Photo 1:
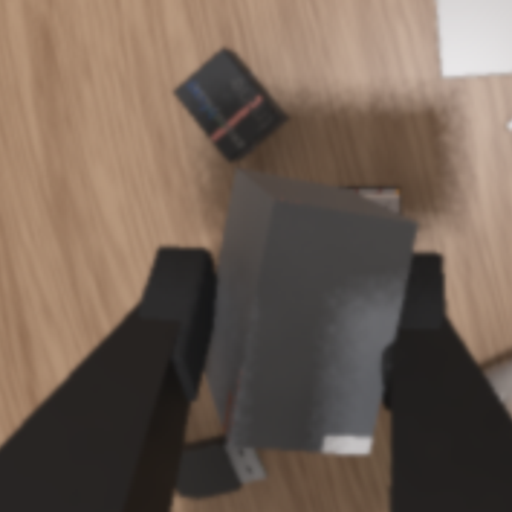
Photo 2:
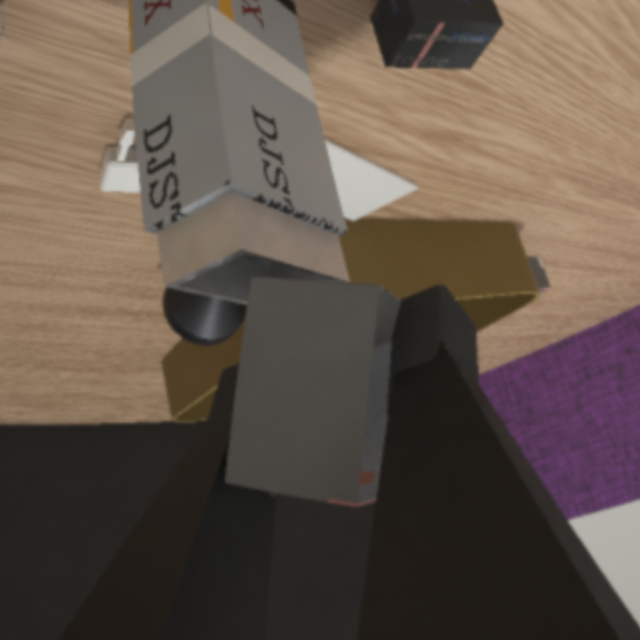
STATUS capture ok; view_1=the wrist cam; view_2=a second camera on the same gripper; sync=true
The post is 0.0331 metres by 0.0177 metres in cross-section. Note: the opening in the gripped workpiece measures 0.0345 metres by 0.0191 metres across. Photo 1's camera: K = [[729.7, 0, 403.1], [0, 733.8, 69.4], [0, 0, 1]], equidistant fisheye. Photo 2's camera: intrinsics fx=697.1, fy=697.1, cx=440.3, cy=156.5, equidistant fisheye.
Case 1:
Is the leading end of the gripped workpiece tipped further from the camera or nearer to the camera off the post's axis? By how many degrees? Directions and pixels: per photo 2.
8 degrees nearer
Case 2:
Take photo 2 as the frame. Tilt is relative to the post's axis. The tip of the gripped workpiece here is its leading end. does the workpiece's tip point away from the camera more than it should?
no
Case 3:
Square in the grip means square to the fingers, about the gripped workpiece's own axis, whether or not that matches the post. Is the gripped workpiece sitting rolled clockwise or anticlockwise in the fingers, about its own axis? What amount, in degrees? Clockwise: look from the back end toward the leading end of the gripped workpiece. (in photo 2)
13 degrees clockwise
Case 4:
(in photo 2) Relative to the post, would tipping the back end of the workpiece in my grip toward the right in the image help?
Yes
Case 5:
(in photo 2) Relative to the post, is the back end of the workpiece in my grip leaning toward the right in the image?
No
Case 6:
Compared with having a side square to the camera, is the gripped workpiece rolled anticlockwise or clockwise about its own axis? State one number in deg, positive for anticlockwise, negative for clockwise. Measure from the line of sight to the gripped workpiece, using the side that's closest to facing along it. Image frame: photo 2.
+20
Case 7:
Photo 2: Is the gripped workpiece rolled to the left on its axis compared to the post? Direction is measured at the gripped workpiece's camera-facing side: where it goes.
no
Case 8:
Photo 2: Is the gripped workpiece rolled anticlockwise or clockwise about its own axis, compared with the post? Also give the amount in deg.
12 degrees clockwise
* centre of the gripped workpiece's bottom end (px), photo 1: (274, 276)
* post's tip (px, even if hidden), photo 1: (345, 311)
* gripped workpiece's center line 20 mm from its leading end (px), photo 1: (300, 309)
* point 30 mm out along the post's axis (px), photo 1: (331, 359)
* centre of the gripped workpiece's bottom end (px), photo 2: (352, 301)
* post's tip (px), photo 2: (262, 284)
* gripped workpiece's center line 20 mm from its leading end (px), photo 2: (340, 412)
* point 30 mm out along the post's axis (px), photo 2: (300, 447)
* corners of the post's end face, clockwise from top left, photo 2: (164, 286), (241, 249), (349, 281), (279, 311)
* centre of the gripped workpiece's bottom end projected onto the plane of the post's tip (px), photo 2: (343, 267)
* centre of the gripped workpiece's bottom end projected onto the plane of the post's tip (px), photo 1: (279, 269)
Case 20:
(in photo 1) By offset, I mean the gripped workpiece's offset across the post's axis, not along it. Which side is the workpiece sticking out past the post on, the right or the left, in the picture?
left
